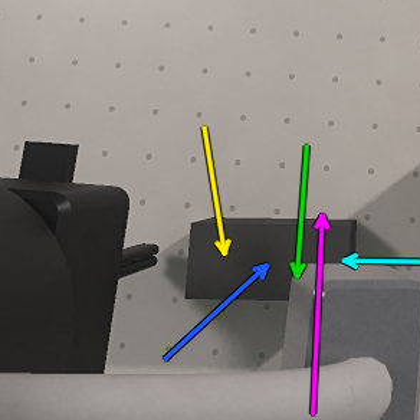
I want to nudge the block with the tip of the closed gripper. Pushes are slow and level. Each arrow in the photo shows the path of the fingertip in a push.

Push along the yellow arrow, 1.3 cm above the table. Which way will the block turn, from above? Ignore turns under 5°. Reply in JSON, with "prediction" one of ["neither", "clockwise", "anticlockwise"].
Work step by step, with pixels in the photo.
The push goes from (204, 127) to (224, 253).
In the photo, it goes mostly down.
The center of mass is at (275, 257).
The push's line passes left of the center of mass.
Pushing down, left of the center of mass, turns it counterclockwise.
Answer: {"prediction": "anticlockwise"}
